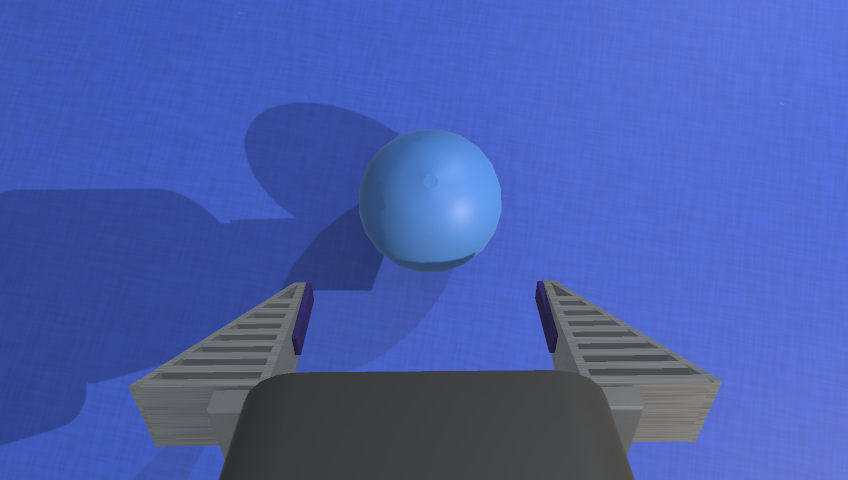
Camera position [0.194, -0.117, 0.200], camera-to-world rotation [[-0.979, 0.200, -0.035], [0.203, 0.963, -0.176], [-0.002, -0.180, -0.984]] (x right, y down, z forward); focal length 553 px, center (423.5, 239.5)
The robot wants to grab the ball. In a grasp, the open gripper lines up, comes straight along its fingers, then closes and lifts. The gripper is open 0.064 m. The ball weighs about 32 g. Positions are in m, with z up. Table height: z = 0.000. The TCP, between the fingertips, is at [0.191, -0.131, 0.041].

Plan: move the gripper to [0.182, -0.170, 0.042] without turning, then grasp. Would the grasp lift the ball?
No
